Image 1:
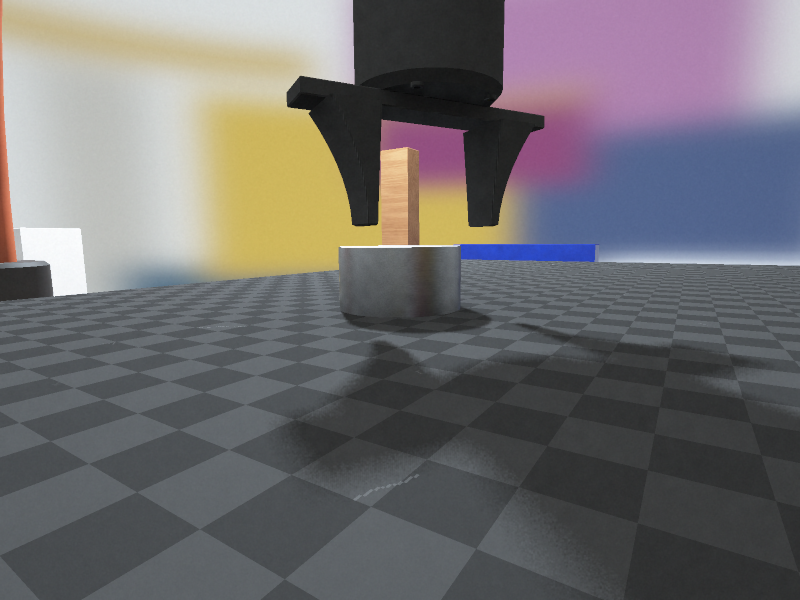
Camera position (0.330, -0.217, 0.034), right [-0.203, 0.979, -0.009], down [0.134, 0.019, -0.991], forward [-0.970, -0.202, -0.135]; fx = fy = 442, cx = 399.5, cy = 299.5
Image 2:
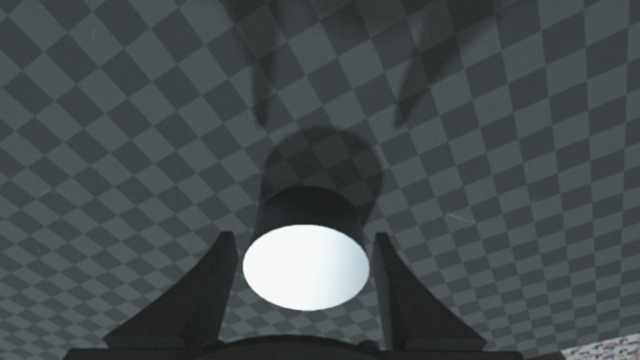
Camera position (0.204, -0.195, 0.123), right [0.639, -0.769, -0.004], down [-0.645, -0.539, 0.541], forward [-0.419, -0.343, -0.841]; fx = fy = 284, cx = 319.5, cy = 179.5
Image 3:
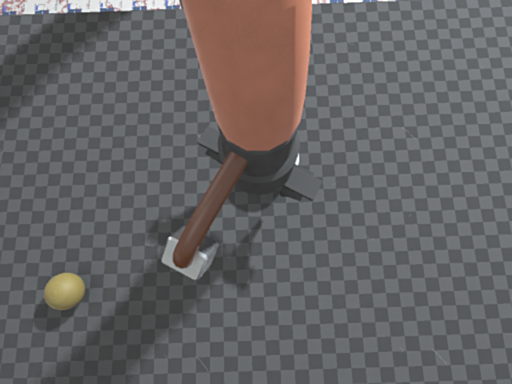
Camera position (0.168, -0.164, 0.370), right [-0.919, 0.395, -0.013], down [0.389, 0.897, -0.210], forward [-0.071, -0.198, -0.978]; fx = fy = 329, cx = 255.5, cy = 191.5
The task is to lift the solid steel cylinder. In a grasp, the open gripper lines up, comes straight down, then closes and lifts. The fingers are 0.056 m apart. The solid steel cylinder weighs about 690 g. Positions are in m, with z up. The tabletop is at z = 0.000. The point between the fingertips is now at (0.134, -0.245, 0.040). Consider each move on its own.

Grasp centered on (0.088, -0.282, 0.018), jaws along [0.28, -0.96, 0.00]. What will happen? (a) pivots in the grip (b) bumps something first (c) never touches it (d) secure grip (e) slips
b

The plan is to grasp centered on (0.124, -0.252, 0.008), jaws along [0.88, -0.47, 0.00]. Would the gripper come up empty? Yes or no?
Yes

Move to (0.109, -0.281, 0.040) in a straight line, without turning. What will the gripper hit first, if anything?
Nothing

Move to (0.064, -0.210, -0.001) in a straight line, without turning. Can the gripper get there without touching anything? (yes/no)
no

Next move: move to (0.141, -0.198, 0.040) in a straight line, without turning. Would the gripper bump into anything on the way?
No
